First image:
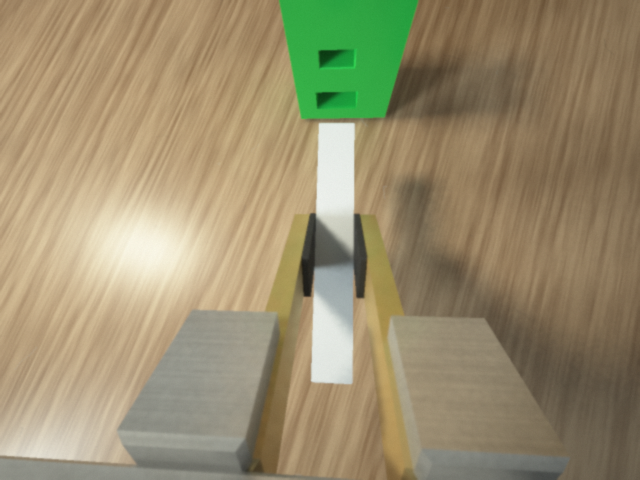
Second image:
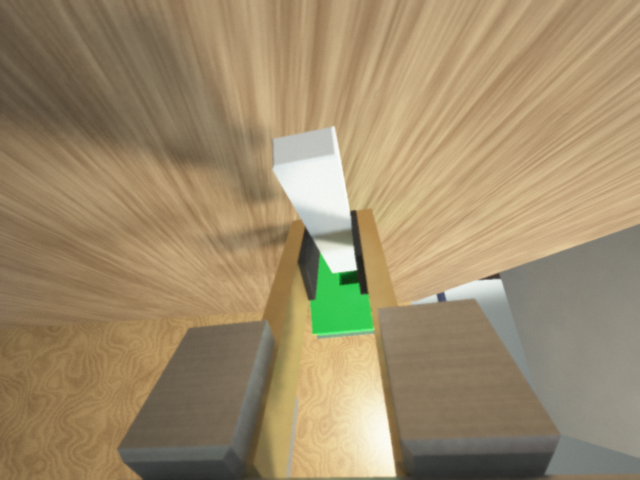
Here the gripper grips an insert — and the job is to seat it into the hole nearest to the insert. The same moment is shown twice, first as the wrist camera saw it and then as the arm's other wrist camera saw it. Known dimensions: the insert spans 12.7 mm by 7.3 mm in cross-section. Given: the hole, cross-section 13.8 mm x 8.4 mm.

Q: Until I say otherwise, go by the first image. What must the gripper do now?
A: It's lined up and straight, so push it straight in.
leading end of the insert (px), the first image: [336, 128]
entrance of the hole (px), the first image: [337, 59]
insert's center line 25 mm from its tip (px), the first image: [335, 191]
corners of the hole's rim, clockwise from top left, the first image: [319, 51], [355, 50], [354, 67], [320, 68]
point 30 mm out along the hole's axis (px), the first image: [336, 129]
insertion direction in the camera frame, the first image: [0.02, -0.98, 0.17]
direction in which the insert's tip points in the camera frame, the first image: [0.03, -0.99, 0.17]
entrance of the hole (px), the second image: [350, 276]
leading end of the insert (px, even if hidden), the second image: [345, 264]
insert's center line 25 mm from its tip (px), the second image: [339, 248]
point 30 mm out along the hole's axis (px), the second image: [345, 263]
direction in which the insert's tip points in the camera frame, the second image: [0.19, 0.32, 0.93]
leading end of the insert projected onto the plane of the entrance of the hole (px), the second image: [349, 276]
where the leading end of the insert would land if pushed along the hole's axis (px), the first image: [337, 59]
